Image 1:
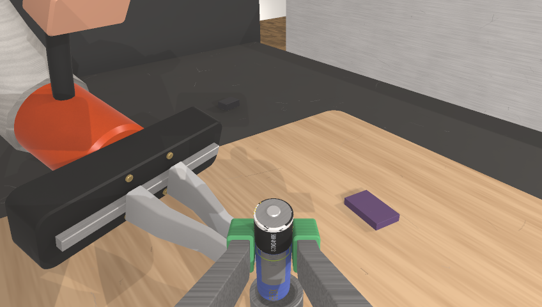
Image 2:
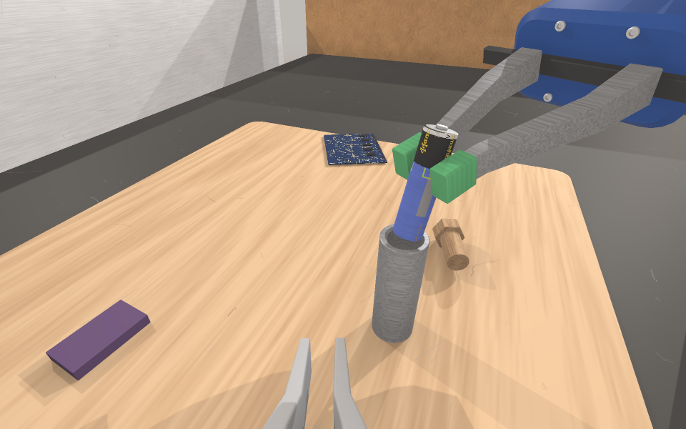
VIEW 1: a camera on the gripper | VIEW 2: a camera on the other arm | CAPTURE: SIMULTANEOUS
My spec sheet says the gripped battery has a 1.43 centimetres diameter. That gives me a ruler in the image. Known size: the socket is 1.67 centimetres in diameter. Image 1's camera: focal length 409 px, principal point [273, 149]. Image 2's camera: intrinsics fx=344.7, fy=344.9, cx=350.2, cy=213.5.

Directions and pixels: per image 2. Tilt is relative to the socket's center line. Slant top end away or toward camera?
toward
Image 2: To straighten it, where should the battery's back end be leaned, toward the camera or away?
It should be leaned toward the camera.
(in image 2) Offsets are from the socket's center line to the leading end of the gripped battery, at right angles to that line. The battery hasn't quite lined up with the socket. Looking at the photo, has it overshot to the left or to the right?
It has overshot to the right.
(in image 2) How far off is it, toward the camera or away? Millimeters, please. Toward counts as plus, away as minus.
+0.8 mm
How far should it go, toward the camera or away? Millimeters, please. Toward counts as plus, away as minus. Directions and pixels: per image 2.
-0.8 mm
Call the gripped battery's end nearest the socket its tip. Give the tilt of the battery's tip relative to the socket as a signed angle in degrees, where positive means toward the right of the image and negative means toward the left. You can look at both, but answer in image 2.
-9°
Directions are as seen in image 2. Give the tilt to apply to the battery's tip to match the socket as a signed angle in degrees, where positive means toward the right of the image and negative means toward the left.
+9°
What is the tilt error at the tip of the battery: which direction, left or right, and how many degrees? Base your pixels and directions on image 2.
Left, 9°
